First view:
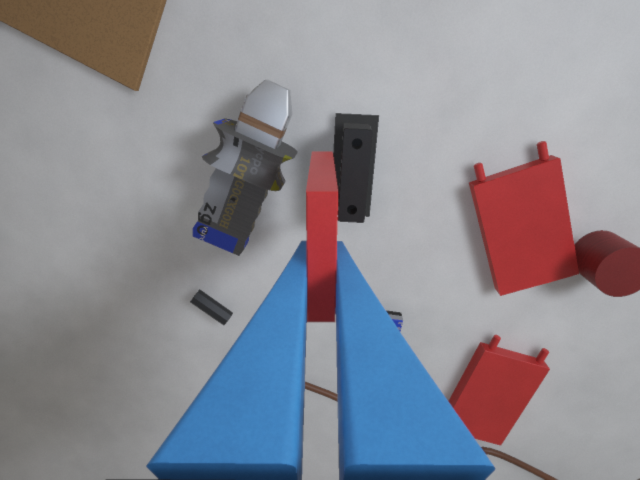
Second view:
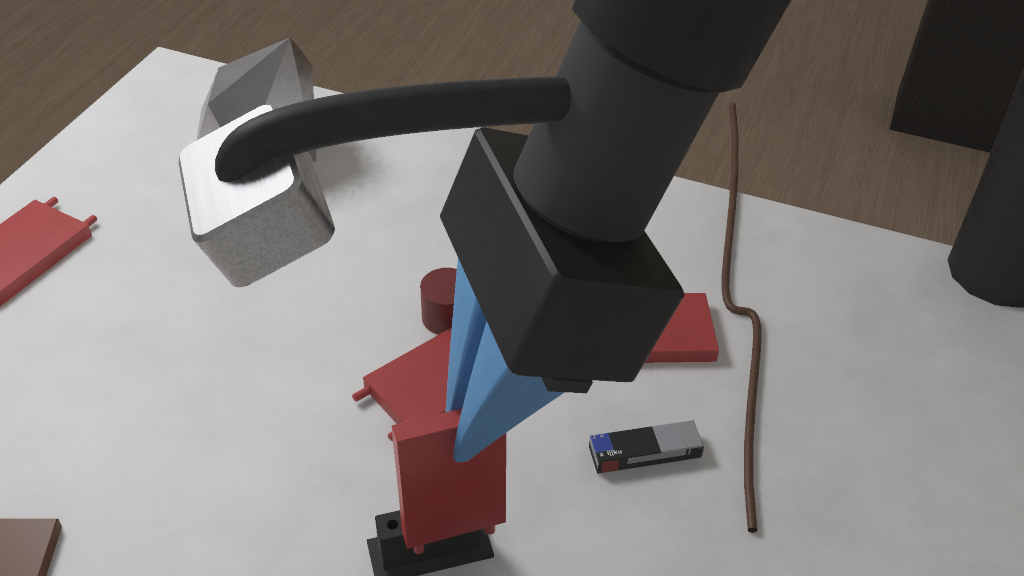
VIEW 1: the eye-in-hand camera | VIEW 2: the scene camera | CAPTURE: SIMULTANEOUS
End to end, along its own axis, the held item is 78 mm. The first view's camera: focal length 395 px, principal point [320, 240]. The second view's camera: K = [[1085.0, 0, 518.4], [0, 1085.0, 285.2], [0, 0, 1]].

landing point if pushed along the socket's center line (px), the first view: [322, 193]
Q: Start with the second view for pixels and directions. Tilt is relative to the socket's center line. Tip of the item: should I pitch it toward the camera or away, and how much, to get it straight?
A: Away, 3°
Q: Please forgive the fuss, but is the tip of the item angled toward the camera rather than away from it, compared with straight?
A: Yes
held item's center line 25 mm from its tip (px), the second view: [453, 505]
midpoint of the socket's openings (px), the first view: [354, 177]
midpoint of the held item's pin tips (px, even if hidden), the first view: [321, 193]
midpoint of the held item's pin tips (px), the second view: [454, 540]
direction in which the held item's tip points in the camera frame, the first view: [0.01, -0.37, 0.93]
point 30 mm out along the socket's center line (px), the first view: [356, 194]
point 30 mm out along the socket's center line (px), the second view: [426, 476]
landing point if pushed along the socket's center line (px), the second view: [454, 540]
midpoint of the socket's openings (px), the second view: [428, 516]
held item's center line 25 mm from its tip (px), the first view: [321, 208]
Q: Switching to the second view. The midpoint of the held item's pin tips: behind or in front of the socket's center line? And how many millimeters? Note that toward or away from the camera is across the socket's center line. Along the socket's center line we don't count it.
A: 13.1 mm in front
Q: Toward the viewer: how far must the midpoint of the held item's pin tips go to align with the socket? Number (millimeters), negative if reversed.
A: -13.1
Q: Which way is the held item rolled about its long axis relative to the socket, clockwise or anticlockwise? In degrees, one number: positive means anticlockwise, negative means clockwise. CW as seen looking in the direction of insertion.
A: +2
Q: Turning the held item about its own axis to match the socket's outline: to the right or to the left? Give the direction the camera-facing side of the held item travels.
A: left
